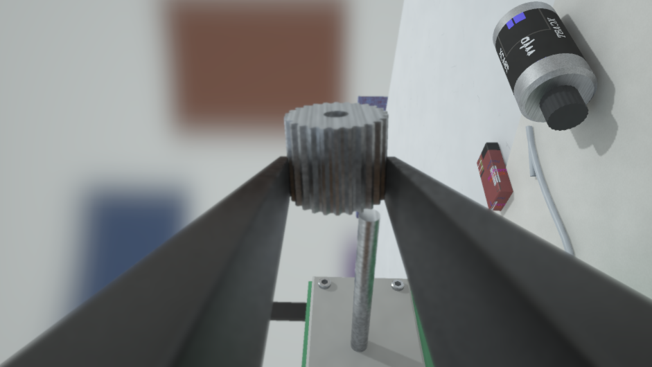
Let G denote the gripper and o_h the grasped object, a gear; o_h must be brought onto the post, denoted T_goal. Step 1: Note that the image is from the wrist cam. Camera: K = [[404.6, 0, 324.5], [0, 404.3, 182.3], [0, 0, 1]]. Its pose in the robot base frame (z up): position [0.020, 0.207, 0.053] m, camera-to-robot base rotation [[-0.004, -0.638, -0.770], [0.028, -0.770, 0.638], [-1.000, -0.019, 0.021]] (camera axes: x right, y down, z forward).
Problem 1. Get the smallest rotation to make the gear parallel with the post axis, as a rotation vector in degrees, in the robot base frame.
[-1, 2, -9]

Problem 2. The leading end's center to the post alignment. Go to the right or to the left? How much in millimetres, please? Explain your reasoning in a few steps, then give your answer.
Leading end at (337, 192), post at (369, 214)
Gap along the axis ≈ 7.3 mm
Pushed straight on, it lands at (337, 213)
Its miss has a component of 32.4 px to the left
Scale that way ≈ 3.49 px/mm
Offset = 32.4 / 3.49 = 9.3 mm
Answer: right, 9.3 mm

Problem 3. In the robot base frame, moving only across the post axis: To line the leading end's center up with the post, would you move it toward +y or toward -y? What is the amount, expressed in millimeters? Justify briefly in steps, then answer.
Move to the right ≈ 9.3 mm, along [0.02, -0.06, -1.00]
Move away from the viewer ≈ 0.3 mm, along [-0.30, 0.95, -0.06]
y: 9.3 × -0.06 + 0.3 × 0.95 = -0.3 mm
Answer: -y, 0.3 mm

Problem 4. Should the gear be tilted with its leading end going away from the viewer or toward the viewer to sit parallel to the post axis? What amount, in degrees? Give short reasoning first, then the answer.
Leading end at (337, 192)
20 mm back along its center line: (336, 122)
If it were straight, that would be at (339, 126)
The difference has a component of 5.0 px away from the viewer
At about 1.68 px/mm, that's 5.0 / 1.68 = 3.0 mm
Its back end leans asin(3.0 / 20) = 9° that way, so its leading end points toward the viewer
Answer: away, 9 degrees

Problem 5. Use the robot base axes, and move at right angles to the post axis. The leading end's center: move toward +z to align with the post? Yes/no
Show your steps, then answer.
Move to the right ≈ 9.3 mm, along [0.02, -0.06, -1.00]
Move away from the viewer ≈ 0.3 mm, along [-0.30, 0.95, -0.06]
z: 9.3 × -1.0 + 0.3 × -0.06 = -9.3 mm
Answer: no

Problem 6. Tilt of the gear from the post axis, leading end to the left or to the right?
right

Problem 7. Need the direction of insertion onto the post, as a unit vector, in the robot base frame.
[-0.95, -0.30, 0.00]

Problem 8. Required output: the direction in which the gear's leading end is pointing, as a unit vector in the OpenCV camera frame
[0.03, 0.91, 0.41]

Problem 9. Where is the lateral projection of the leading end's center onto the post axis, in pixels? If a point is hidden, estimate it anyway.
(371, 193)

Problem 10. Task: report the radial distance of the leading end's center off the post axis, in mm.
9.3 mm
